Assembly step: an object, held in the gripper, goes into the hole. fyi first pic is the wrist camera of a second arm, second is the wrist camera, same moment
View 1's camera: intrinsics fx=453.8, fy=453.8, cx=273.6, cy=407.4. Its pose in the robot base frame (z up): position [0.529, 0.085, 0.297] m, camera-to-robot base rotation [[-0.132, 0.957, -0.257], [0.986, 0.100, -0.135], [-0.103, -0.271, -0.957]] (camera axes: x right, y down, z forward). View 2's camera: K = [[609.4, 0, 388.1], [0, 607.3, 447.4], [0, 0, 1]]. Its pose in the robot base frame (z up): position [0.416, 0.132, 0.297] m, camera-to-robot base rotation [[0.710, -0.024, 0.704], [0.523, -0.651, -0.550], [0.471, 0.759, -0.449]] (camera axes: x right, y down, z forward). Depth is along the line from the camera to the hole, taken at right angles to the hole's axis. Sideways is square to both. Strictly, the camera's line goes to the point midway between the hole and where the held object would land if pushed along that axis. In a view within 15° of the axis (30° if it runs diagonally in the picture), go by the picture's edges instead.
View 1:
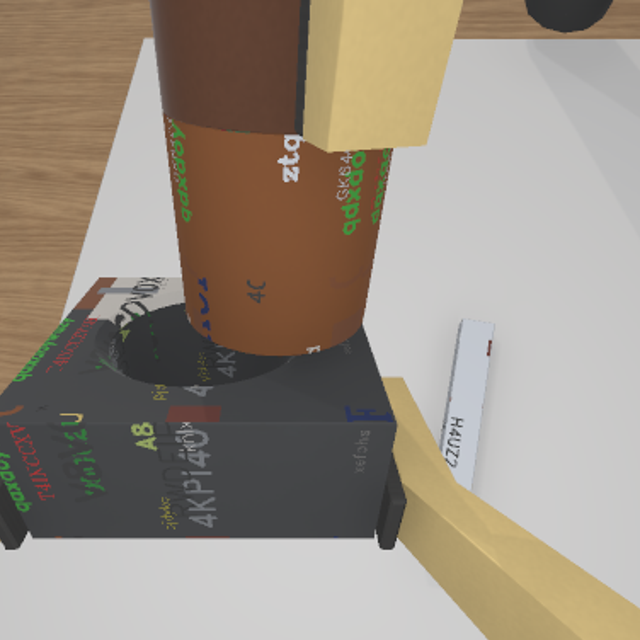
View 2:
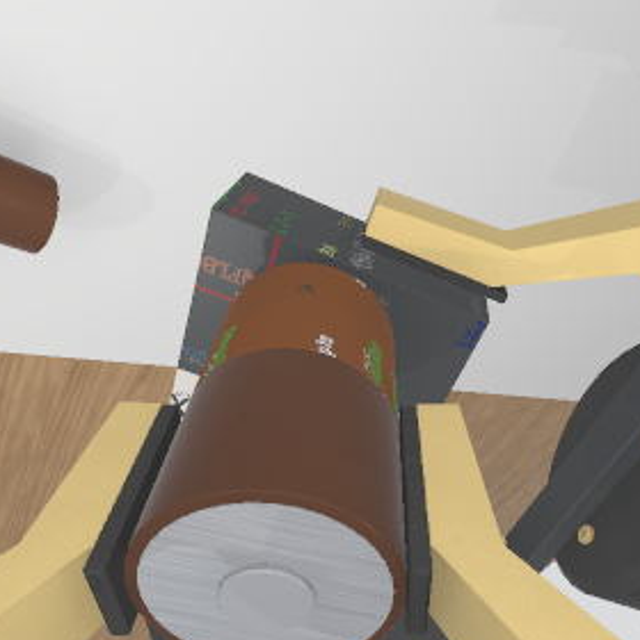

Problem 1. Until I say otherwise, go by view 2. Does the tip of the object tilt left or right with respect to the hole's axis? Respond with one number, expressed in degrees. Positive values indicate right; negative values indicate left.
-5

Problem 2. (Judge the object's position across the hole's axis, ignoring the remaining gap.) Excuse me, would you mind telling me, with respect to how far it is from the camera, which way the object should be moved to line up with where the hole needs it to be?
Farther from the camera

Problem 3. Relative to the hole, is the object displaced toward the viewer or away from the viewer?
Toward the viewer
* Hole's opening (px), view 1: (204, 328)
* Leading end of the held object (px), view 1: (275, 307)
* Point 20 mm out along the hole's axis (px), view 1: (192, 216)
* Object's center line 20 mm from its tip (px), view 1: (278, 193)
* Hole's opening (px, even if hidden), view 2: (304, 390)
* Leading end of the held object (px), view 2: (309, 343)
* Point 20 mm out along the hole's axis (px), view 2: (285, 447)
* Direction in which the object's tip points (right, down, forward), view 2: [-0.02, -0.62, 0.78]
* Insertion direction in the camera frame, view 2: [0.07, -0.61, 0.79]
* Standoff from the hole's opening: 3.3 mm
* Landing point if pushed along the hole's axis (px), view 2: (312, 335)
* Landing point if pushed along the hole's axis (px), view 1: (275, 322)
